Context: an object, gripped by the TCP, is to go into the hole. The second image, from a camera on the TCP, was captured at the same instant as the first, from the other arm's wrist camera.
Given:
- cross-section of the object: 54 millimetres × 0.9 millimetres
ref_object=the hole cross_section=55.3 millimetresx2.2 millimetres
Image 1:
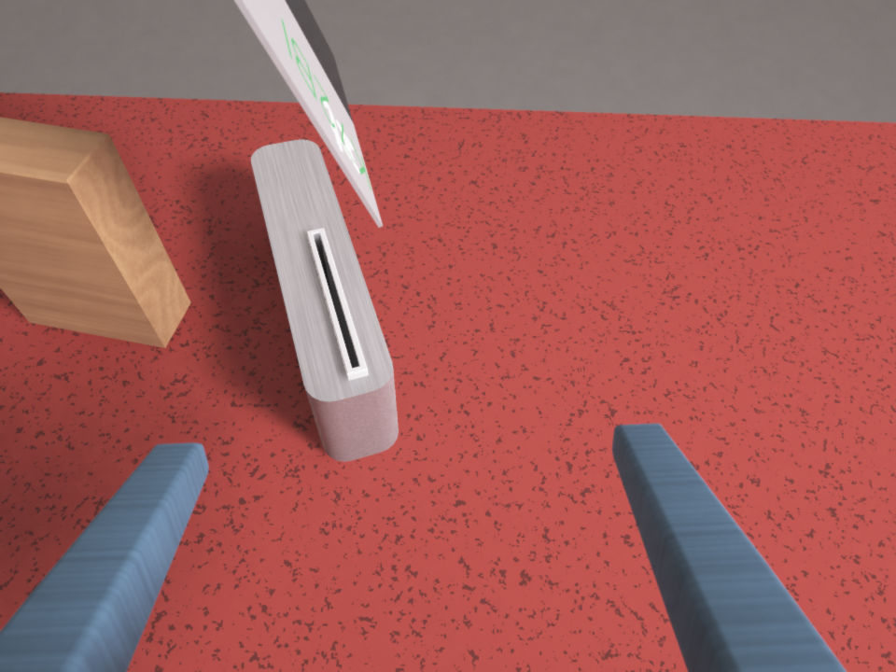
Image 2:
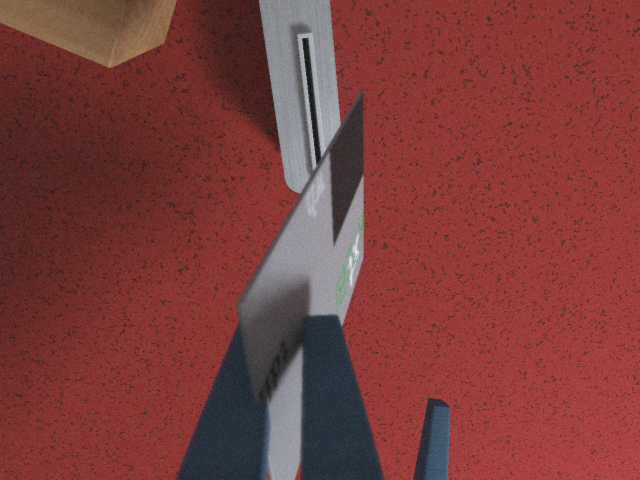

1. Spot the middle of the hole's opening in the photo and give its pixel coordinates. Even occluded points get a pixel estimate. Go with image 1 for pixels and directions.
(334, 294)
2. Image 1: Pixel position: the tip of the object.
(354, 134)
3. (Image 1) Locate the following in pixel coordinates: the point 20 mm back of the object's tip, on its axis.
(315, 66)
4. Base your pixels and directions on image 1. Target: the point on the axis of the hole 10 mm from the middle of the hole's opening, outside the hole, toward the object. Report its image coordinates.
(330, 272)
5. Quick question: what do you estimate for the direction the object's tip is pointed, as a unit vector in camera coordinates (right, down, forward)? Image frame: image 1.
[0.25, 0.40, 0.88]
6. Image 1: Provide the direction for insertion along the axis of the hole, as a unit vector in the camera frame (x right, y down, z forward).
[-0.02, 0.59, 0.81]
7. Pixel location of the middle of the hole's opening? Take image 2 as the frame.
(313, 112)
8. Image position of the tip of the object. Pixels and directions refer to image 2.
(362, 182)
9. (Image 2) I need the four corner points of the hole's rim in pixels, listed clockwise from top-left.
(302, 38), (307, 38), (323, 177), (317, 177)
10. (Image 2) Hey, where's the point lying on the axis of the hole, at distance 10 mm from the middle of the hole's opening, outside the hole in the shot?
(314, 118)
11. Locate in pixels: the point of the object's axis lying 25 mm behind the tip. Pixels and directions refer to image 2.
(344, 227)
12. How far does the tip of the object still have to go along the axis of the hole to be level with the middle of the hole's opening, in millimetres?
61.8 mm
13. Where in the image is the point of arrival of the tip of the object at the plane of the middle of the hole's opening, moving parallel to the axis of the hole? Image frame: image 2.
(341, 129)
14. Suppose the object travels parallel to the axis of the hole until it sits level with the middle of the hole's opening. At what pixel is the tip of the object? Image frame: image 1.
(374, 306)
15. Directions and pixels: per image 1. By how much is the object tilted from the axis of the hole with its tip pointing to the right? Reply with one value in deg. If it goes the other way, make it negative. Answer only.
18
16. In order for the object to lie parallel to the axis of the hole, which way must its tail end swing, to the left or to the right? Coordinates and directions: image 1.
right
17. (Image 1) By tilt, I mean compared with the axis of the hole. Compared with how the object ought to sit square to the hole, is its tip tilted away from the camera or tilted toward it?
Away from the camera
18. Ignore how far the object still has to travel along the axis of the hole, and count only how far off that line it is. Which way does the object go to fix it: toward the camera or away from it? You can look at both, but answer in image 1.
Away from the camera, 6.8 mm.
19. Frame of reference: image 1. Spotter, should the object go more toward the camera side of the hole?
No
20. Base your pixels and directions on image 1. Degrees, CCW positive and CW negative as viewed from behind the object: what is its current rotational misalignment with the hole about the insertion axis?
-4°
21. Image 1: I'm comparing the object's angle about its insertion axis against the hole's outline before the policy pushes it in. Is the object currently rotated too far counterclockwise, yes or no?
No.
